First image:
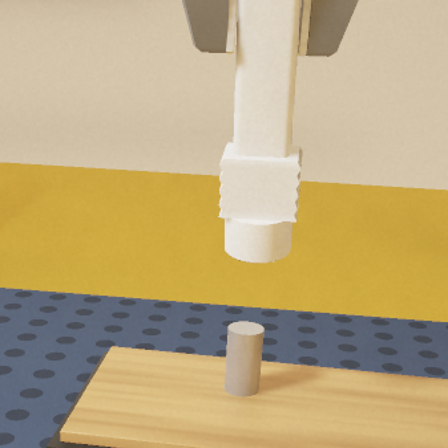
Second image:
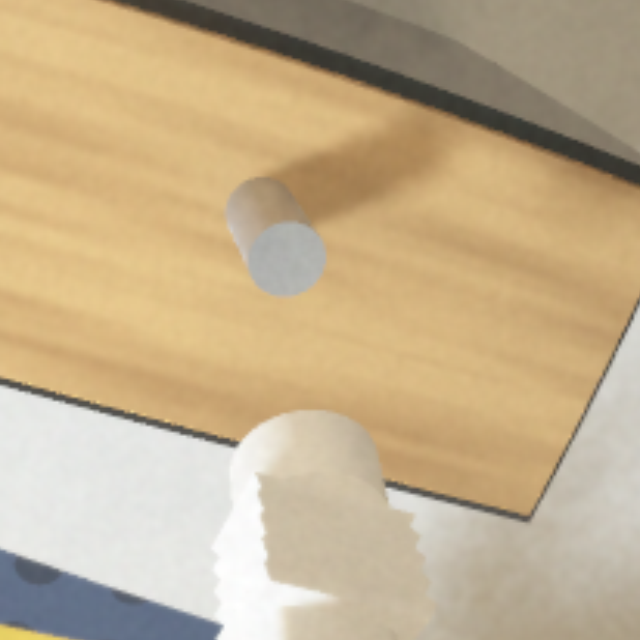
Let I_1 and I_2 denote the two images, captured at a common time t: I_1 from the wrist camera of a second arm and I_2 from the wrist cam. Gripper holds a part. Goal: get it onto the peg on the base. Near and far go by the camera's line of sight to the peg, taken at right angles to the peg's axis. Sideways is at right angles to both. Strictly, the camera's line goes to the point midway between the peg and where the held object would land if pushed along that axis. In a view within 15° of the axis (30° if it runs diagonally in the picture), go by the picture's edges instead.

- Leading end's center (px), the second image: (304, 466)
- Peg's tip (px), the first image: (246, 328)
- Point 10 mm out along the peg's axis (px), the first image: (249, 290)
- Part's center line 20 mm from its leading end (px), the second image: (325, 617)
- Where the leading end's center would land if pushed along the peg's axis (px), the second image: (262, 360)
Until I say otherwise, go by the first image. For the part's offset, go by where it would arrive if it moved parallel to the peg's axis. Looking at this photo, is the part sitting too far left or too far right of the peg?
It's sitting too far right.
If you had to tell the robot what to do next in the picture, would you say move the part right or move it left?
I'd say move it left.
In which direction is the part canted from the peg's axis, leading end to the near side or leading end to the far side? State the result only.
Far side
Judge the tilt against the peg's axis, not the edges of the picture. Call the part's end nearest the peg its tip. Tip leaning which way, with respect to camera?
Away from the camera.
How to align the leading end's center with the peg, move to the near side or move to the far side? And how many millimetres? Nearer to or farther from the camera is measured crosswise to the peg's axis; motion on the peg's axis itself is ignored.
Far side, 12.5 mm
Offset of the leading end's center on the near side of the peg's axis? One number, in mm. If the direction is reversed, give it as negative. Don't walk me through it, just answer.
12.5
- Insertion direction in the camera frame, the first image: [-0.04, 0.90, 0.44]
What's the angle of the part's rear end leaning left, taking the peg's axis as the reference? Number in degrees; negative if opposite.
2
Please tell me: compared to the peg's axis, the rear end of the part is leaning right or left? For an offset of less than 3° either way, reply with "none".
none
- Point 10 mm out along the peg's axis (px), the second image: (305, 294)
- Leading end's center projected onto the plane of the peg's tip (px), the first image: (249, 348)
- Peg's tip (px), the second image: (287, 259)
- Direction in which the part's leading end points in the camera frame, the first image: [0.01, 0.80, 0.60]
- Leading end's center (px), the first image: (257, 248)
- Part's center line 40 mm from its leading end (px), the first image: (266, 62)
